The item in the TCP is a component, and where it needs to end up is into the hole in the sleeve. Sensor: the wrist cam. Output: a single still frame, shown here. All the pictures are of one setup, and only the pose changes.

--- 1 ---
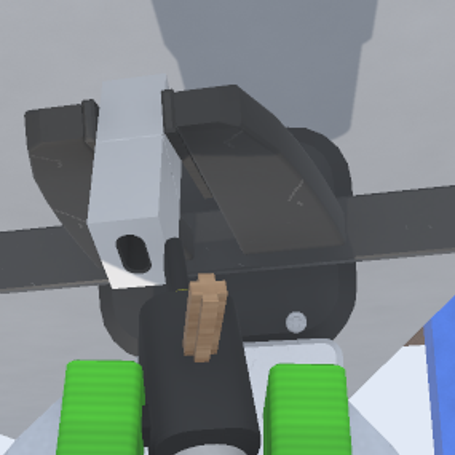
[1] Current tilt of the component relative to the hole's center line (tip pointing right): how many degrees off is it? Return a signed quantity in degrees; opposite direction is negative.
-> -8
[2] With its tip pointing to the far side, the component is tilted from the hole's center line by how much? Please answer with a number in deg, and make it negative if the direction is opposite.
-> 2
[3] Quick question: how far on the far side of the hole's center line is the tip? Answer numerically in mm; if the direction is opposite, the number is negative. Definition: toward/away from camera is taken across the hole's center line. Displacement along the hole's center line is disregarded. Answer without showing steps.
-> -2.3
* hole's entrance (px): [133, 254]
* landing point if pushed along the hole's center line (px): [173, 244]

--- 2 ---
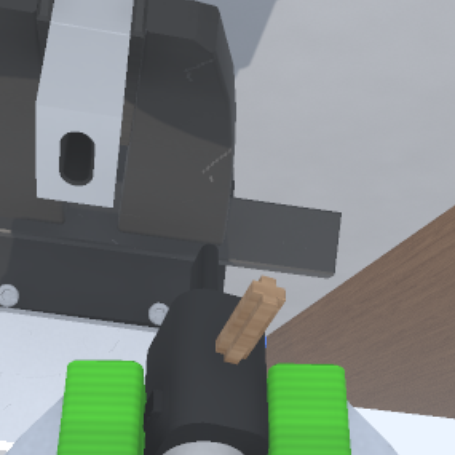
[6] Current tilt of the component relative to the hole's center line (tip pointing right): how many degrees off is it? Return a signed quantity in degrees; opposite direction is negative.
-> 0
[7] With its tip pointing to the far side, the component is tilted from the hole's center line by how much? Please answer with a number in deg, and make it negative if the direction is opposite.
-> 2
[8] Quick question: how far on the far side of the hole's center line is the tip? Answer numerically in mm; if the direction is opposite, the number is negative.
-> 12.4
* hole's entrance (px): [76, 159]
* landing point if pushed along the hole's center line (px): [204, 258]

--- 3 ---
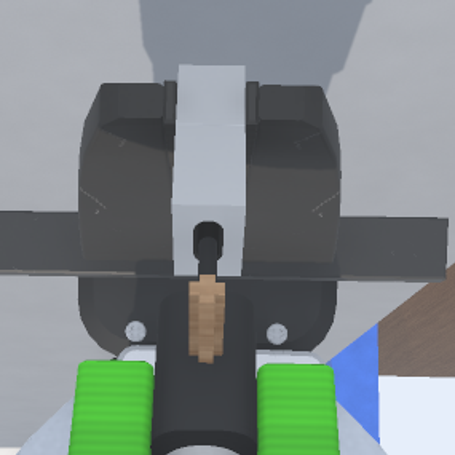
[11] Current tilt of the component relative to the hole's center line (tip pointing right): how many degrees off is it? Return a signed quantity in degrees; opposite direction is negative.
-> 0
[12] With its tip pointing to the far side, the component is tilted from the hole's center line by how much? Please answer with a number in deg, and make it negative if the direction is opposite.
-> 0
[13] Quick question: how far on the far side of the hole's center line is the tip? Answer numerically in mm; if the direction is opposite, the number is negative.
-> 0.0
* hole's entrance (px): [208, 242]
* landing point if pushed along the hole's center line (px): [208, 242]

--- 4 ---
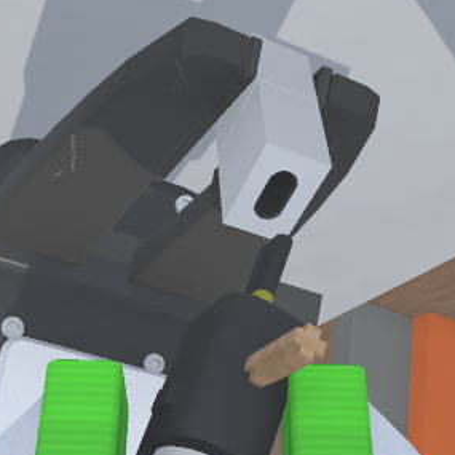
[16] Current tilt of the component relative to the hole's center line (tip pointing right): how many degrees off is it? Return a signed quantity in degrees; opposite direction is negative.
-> 23
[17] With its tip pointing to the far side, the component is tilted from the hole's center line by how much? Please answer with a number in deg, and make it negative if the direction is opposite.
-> -10
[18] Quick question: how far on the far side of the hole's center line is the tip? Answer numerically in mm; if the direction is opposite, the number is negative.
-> 1.2
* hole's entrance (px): [275, 195]
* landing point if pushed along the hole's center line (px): [270, 205]
